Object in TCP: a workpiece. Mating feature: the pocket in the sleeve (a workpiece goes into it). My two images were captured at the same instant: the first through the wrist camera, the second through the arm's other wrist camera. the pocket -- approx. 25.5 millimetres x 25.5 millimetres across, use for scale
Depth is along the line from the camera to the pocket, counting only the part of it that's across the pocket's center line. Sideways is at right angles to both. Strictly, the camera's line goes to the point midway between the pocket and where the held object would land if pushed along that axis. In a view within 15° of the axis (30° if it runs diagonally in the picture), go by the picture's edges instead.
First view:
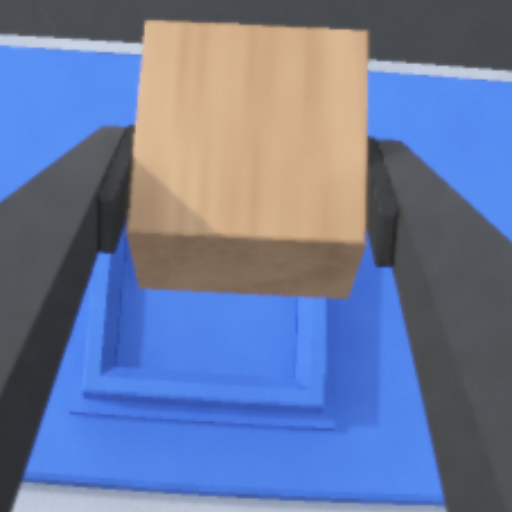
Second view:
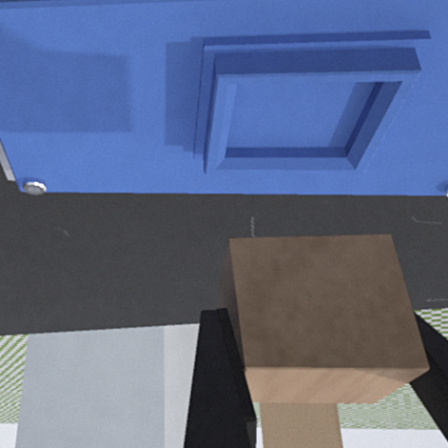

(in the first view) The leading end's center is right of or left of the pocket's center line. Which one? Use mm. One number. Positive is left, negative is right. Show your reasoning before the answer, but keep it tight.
Leading end at (248, 197), pocket at (210, 282)
Gap along the axis ≈ 27.1 mm
Pushed straight in, it lands at (235, 263)
Its miss has a component of 21.7 px right
Scale that way ≈ 7.01 px/mm
Offset = 21.7 / 7.01 = 3.1 mm
Answer: -3.1
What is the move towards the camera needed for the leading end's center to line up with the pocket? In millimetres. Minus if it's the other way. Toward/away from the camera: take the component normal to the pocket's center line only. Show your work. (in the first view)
The first view: leading end at (248, 197), pocket at (210, 282)
The second view: leading end at (293, 265), pocket at (297, 130)
Let g be the gap along the axis, d the offset away from the first view's camera, and s the offset to the right in the first view
s ≈ 3.1 mm
In the first view it looks 10.9 mm out along the axis: 0.29 g + 0.96 d - 0.03 s = 10.9
In the second view it looks 23.5 mm out along the axis: 0.83 g + 0.53 d - 0.2 s = 23.5
Solving: g = 26.9 mm, d = 3.3 mm
Answer: 3.3
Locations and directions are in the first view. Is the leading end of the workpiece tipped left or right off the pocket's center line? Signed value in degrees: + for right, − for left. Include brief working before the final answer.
Leading end at (248, 197)
20 mm back along its center line: (251, 130)
If it were straight, that would be at (260, 130)
The difference has a component of 9.0 px left
At about 9.33 px/mm, that's 9.0 / 9.33 = 1.0 mm
Its tail end leans asin(1.0 / 20) = 3° that way, so its leading end points right
Answer: 3
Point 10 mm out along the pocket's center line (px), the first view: (213, 261)
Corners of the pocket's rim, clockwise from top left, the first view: (128, 192), (302, 204), (296, 375), (114, 363)
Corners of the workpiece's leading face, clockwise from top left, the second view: (228, 236), (390, 233), (347, 288), (216, 290)
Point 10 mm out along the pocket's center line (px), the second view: (304, 174)
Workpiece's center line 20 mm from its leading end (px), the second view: (315, 382)
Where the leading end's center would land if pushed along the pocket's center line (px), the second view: (276, 139)
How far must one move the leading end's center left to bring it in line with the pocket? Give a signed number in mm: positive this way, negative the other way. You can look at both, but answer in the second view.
-4.0
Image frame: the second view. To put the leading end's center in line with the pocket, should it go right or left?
Right
